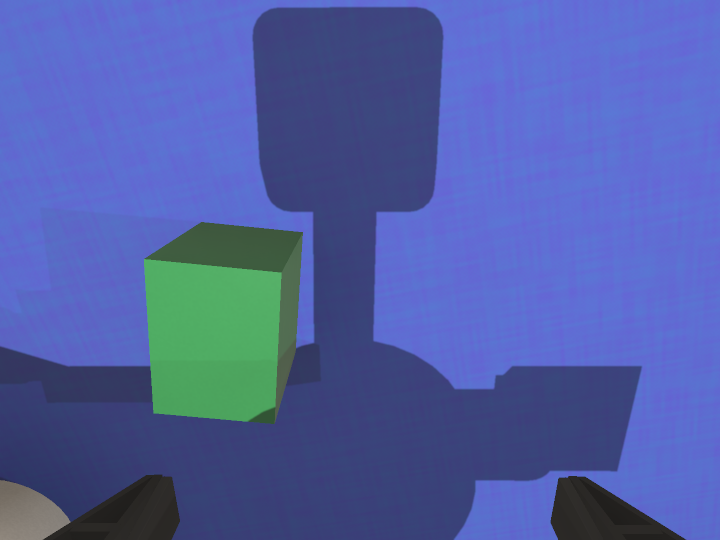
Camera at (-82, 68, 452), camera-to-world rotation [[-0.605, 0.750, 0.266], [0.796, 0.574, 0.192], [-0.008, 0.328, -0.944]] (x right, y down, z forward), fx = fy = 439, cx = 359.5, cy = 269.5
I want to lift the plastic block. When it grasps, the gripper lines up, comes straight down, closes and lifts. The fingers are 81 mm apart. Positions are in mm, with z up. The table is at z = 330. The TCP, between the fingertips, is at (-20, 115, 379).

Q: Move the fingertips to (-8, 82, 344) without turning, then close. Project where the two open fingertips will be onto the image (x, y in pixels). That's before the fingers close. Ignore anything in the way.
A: (104, 370) and (389, 370)

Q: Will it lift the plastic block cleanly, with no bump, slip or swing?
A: Yes.

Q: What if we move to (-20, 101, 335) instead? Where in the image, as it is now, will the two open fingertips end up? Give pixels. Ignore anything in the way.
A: (194, 358) and (461, 358)

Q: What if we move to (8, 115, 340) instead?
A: (182, 452) and (437, 452)
